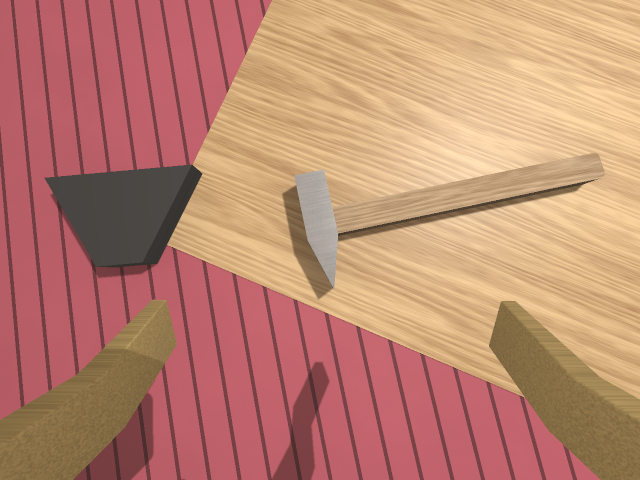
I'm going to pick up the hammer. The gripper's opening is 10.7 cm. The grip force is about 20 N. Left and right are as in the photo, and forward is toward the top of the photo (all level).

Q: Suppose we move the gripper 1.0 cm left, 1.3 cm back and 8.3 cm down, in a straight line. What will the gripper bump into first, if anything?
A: Nothing

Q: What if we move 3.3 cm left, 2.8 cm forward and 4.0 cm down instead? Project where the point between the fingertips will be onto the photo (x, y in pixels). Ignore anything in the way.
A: [260, 251]

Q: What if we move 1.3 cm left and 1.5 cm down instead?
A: [298, 316]

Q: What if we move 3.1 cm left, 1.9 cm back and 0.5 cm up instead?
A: [232, 388]

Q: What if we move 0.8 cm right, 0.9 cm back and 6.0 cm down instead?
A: [344, 324]
